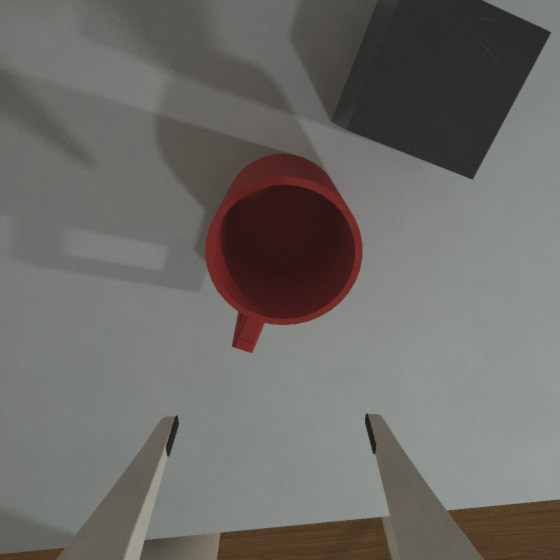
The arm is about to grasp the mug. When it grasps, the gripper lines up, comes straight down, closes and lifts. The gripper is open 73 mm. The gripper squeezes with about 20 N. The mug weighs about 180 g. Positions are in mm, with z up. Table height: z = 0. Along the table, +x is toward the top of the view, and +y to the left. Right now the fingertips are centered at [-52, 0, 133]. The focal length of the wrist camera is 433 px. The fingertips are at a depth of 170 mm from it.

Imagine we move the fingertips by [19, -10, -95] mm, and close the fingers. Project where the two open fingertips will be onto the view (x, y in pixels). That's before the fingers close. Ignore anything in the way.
[227, 280] and [354, 278]

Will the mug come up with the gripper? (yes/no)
yes

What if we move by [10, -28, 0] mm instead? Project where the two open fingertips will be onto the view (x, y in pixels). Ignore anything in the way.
[249, 398] and [440, 395]

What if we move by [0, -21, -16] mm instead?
[236, 393] and [407, 391]

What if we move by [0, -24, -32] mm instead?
[245, 371] and [404, 369]

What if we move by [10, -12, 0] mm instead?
[206, 399] and [397, 396]

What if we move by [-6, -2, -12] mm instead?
[191, 411] and [364, 409]

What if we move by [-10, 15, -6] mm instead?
[147, 429] and [323, 426]

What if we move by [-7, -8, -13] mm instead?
[206, 410] and [377, 408]

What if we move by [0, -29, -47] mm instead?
[258, 354] and [407, 352]
